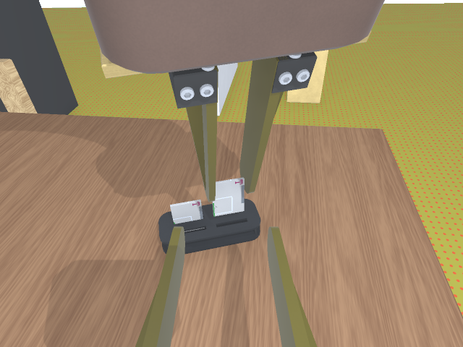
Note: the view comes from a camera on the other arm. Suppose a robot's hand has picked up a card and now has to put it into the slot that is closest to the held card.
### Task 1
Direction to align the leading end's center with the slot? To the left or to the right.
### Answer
Right

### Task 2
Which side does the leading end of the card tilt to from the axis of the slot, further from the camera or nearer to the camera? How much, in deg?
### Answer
Nearer, 2 degrees
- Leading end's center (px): (228, 213)
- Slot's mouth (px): (232, 222)
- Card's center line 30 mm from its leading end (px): (227, 182)
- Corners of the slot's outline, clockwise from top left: (215, 223), (246, 218), (248, 221), (216, 227)
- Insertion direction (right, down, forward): [0.04, 0.77, 0.64]
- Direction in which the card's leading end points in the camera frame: [0.03, 0.79, 0.62]
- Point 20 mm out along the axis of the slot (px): (231, 204)
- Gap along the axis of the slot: 12 mm
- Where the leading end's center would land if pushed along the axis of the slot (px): (229, 223)
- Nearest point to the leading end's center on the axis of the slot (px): (231, 212)
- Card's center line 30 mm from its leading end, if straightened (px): (227, 183)
